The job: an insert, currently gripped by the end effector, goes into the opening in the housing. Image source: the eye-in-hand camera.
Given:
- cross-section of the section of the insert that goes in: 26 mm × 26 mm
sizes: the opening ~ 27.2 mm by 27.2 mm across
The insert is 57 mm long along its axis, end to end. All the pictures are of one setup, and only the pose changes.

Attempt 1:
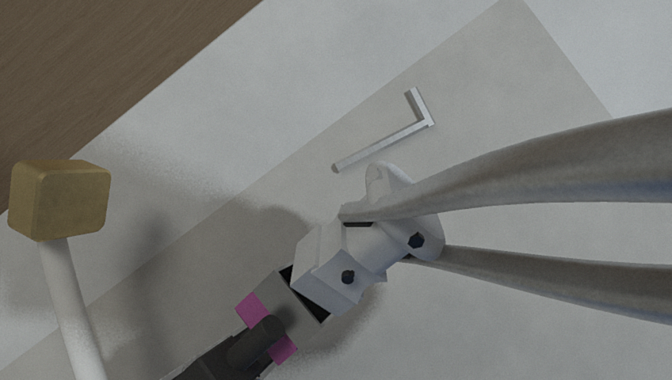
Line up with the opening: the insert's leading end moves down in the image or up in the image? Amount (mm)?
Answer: down, 2 mm
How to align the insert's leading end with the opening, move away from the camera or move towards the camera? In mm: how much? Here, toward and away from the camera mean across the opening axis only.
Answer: away, 1 mm
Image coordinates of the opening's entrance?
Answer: (311, 288)
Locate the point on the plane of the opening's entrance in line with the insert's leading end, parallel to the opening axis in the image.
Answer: (307, 286)
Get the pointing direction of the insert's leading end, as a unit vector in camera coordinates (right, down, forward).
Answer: [-0.68, 0.63, 0.39]
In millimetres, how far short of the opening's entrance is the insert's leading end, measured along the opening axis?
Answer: 5 mm

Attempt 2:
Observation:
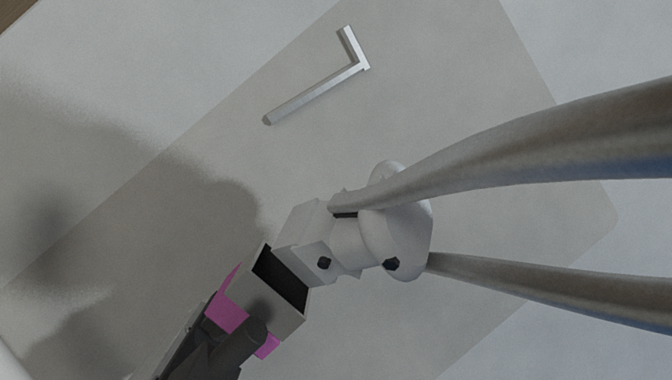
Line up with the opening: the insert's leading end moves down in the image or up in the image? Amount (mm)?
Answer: down, 4 mm
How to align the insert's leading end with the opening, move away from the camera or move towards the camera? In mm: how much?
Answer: towards, 13 mm
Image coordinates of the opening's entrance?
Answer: (283, 276)
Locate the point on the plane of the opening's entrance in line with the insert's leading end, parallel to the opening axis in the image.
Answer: (286, 260)
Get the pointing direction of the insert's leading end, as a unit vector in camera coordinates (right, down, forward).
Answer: [-0.76, 0.29, 0.58]
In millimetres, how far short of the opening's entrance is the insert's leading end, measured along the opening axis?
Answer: 9 mm
